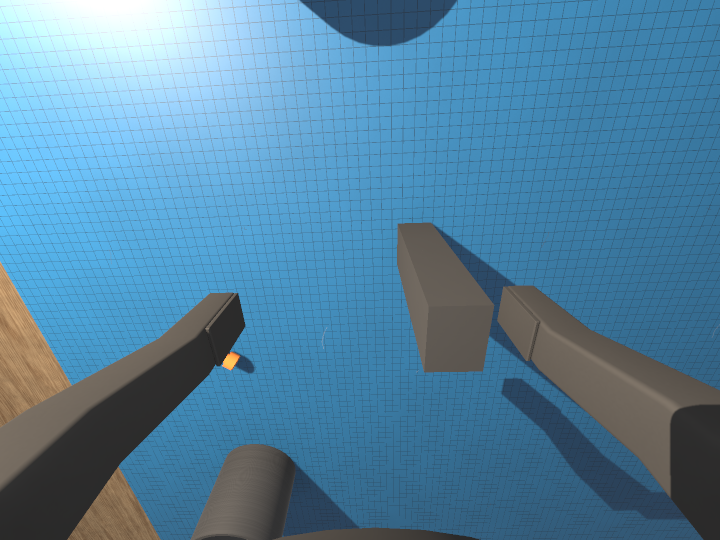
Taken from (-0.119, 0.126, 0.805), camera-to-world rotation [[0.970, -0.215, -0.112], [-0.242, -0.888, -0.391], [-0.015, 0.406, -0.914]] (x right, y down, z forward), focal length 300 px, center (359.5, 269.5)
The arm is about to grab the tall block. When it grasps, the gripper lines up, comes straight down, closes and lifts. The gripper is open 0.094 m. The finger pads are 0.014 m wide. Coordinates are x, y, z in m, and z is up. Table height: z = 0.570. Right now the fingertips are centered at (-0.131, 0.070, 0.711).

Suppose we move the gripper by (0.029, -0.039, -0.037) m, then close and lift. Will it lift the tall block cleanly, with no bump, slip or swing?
Yes.

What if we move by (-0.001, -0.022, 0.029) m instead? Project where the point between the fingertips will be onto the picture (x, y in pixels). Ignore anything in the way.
(382, 416)

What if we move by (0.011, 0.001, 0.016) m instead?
(402, 322)

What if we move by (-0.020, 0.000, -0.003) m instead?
(319, 313)

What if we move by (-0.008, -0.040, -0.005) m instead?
(372, 380)

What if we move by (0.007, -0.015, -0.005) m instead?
(394, 327)

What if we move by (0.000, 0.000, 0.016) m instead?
(370, 332)

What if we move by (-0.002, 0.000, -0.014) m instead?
(365, 289)
